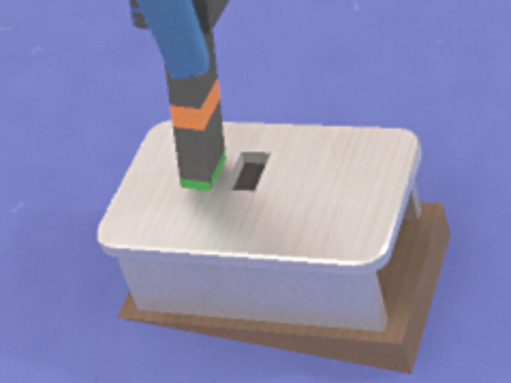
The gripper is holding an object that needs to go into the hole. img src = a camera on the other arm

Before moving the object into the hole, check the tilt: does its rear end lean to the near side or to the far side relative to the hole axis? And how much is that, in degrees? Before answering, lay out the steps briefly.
If it were straight, the object would be seen about 50° from end-on
It's seen about 52° from end-on
Its rear end leans 52 - 50 = 2° to the far side, so its tip points to the near side
Answer: far side, 2 degrees
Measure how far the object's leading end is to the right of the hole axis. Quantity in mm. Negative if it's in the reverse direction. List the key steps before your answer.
Tip at (203, 173), hole at (247, 170)
Gap along the axis ≈ 1.3 mm
Pushed straight in, it lands at (205, 177)
Its miss has a component of 42.5 px left
Scale that way ≈ 5.12 px/mm
Offset = 42.5 / 5.12 = 8.3 mm
Answer: -8.3
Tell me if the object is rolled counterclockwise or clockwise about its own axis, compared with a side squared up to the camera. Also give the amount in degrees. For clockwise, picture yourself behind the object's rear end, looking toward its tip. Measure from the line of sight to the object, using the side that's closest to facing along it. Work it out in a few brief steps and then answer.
Across its tip, its midline runs from (189, 171) to (218, 175)
Square to the camera, that would run from (188, 174) to (219, 171)
So it's rolled about 22° clockwise
Answer: clockwise, 22 degrees
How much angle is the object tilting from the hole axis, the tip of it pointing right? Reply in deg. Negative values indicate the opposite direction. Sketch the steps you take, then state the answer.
Tip at (203, 173)
20 mm back along its center line: (193, 89)
If it were straight, that would be at (177, 95)
The difference has a component of 17.9 px right
At about 5.36 px/mm, that's 17.9 / 5.36 = 3.3 mm
Its rear end leans asin(3.3 / 20) = 9° that way, so its tip points left
Answer: -9
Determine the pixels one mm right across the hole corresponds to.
5.1
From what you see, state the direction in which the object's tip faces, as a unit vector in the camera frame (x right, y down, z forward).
[0.06, 0.81, 0.58]
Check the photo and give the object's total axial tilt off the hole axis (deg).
10 degrees
